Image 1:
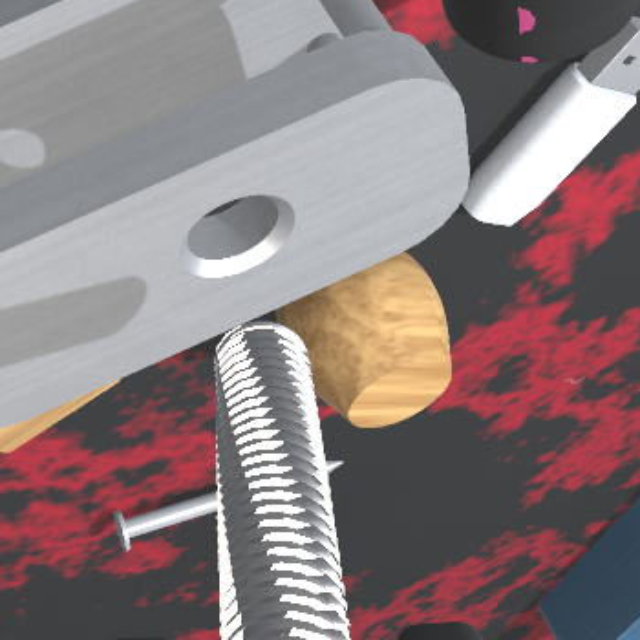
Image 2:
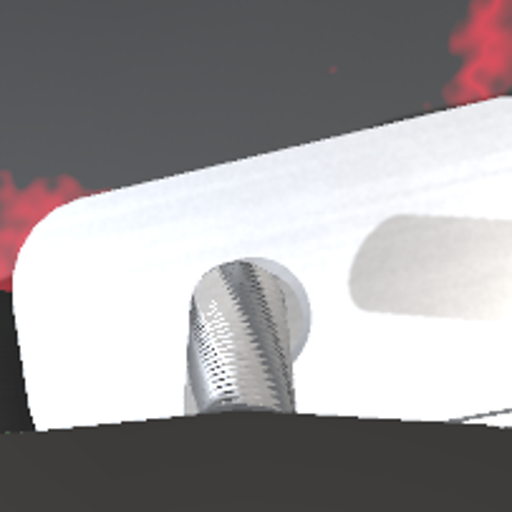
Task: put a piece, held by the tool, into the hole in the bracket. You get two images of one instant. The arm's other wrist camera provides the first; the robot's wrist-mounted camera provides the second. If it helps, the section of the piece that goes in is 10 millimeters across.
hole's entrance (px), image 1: (237, 237)
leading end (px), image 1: (261, 359)
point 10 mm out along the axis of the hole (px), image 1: (272, 307)
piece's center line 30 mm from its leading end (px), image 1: (280, 575)
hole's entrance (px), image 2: (251, 319)
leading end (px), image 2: (237, 305)
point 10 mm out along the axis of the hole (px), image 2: (222, 310)
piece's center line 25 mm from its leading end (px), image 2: (239, 398)
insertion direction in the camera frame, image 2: [0.29, -0.01, 0.96]
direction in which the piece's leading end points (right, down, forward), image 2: [-0.03, -0.44, 0.90]
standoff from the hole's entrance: 15.4 mm
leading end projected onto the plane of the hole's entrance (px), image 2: (280, 319)
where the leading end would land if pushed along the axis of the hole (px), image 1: (209, 246)

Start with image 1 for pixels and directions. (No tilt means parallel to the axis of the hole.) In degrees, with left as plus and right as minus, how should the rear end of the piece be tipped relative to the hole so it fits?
-11°

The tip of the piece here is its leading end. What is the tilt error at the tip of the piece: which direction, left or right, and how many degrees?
Right, 11°

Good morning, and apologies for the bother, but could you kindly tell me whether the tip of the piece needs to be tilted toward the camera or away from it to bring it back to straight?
Toward

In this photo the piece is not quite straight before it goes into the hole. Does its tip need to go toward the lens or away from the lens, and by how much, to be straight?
Toward the lens, 29°

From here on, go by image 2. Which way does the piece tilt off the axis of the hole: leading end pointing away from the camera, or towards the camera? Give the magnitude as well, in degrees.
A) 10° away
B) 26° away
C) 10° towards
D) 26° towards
B

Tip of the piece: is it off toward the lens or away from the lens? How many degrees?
Away from the lens, 26°
